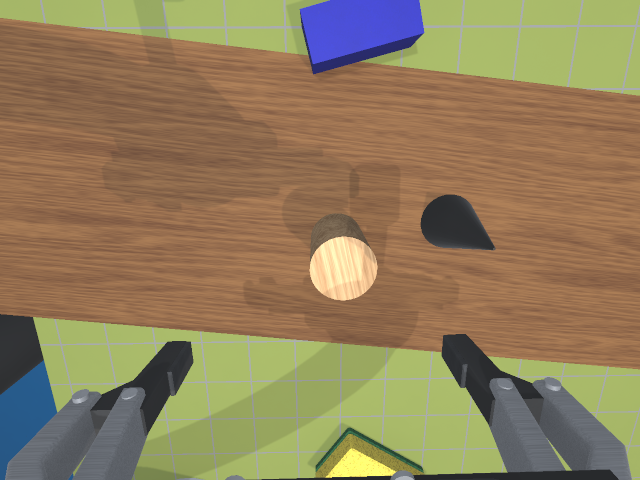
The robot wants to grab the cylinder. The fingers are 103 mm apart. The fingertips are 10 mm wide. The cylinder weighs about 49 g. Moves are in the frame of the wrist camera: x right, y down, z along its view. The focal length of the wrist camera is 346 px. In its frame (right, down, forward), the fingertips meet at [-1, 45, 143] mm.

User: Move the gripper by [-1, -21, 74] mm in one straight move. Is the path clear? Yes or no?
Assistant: Yes
